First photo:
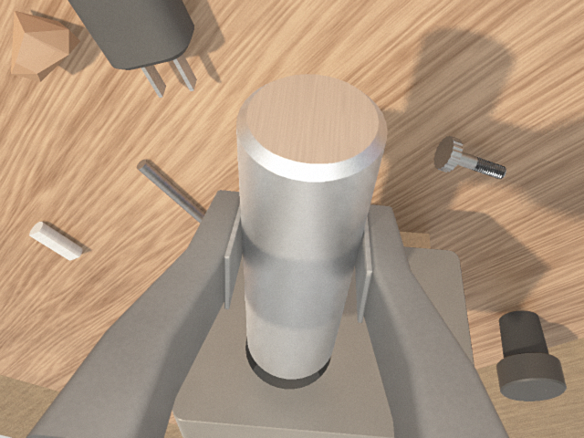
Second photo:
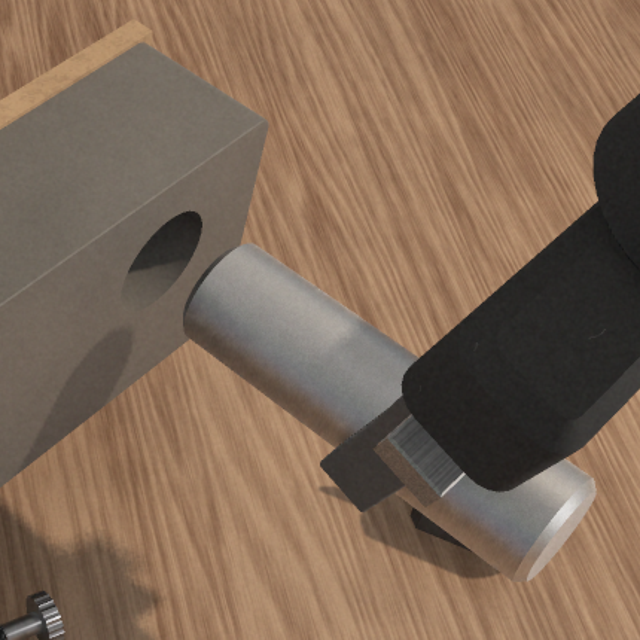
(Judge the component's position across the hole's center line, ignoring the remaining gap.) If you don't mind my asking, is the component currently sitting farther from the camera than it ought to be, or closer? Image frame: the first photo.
closer
